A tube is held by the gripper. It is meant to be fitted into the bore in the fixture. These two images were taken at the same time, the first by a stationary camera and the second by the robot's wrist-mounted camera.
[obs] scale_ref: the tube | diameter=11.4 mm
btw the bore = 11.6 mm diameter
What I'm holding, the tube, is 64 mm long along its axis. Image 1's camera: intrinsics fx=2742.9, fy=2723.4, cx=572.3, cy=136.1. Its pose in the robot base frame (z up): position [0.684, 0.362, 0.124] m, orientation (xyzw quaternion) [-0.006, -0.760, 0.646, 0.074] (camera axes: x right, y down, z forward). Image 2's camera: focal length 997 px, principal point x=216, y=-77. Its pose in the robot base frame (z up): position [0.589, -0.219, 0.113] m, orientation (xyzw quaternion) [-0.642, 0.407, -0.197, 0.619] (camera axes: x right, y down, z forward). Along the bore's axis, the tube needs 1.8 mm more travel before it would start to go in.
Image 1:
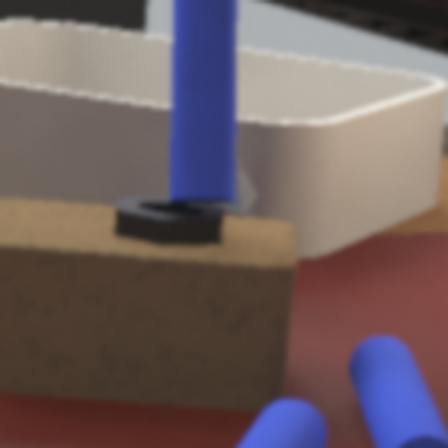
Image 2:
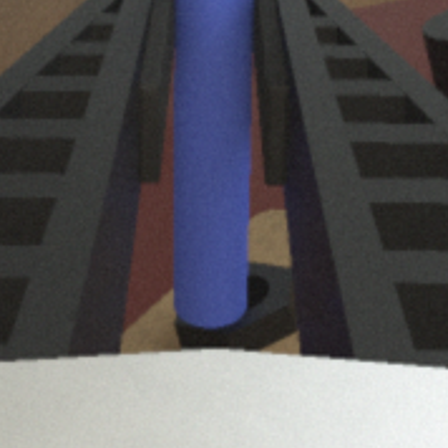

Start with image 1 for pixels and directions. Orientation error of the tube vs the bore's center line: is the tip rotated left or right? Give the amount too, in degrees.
right, 4°

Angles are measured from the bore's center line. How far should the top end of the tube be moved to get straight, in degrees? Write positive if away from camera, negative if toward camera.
-16°

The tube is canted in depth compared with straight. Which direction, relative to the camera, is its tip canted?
Toward the camera

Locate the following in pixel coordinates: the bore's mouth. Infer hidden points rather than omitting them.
x=170, y=207

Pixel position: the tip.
x=202, y=201

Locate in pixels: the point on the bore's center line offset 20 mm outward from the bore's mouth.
x=180, y=96

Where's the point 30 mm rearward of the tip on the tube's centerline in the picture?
x=204, y=32

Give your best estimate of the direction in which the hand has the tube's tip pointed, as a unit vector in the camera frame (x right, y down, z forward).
[0.00, 0.99, -0.11]

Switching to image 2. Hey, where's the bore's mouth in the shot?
x=234, y=295

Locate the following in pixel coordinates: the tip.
x=210, y=303

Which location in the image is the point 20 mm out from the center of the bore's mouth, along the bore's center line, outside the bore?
x=203, y=180

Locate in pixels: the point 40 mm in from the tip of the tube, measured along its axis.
x=213, y=65

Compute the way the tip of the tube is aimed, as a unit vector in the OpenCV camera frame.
[-0.01, 0.96, 0.27]

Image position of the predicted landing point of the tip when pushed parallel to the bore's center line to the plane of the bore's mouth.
x=213, y=313

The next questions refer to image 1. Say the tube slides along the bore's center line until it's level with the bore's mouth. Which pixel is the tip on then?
x=201, y=210

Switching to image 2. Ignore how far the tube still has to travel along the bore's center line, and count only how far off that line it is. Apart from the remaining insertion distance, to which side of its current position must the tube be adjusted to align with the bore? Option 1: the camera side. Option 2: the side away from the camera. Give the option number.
2
